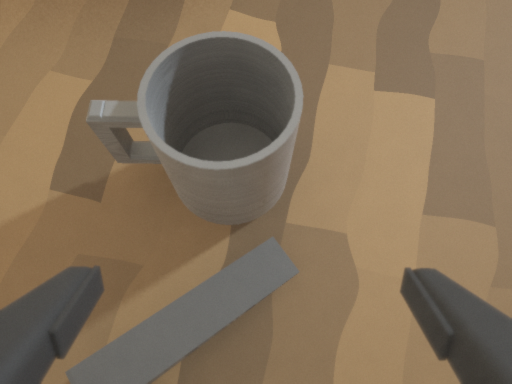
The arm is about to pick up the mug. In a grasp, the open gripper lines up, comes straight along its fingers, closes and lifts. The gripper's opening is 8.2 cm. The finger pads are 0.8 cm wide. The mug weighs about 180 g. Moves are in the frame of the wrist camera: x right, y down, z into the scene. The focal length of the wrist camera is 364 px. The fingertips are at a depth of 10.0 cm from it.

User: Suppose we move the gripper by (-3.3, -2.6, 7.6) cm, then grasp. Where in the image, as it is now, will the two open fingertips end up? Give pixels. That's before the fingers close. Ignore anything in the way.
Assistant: (100, 187) and (270, 188)

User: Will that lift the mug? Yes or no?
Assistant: No
